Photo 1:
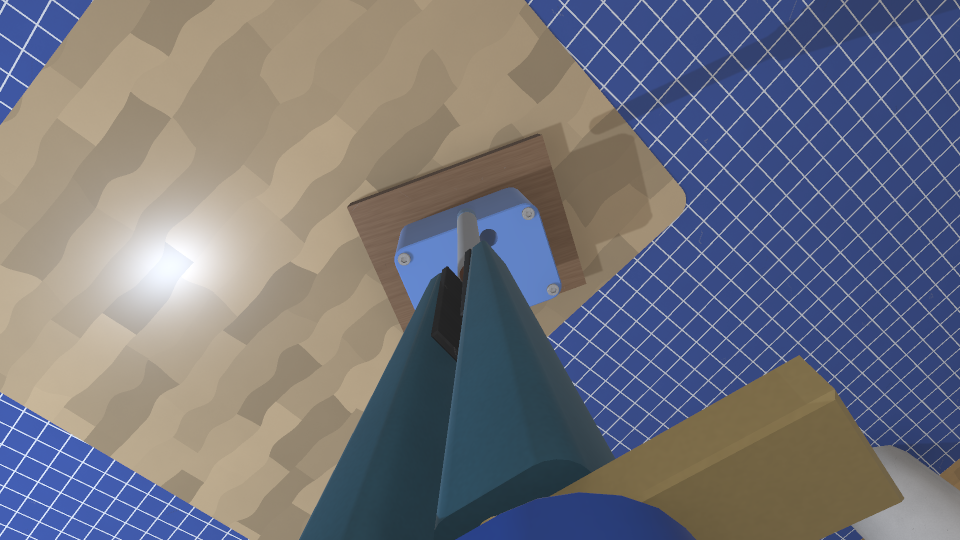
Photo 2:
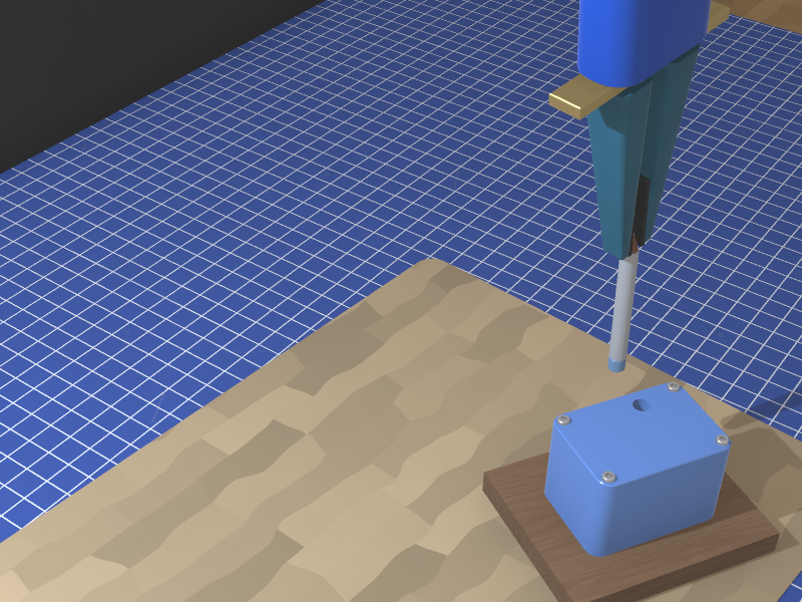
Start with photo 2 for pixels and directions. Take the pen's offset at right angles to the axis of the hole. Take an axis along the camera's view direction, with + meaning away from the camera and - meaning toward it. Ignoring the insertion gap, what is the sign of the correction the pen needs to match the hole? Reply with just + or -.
-
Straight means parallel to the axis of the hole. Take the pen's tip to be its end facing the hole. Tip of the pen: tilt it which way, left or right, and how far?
2° to the left
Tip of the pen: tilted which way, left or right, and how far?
2° to the right
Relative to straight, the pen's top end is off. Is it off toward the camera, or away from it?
toward
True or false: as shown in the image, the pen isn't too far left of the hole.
False
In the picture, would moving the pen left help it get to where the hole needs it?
No
